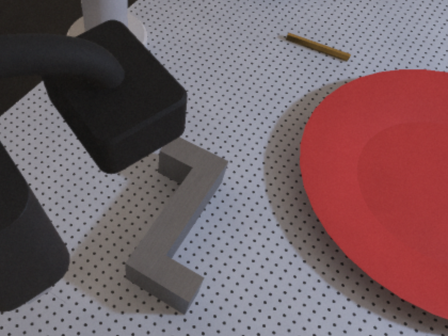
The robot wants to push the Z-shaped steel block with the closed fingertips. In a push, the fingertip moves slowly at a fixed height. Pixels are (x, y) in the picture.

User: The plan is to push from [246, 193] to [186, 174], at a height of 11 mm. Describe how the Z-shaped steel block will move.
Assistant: It slides, and turns counterclockwise by about 25° (seen from above).
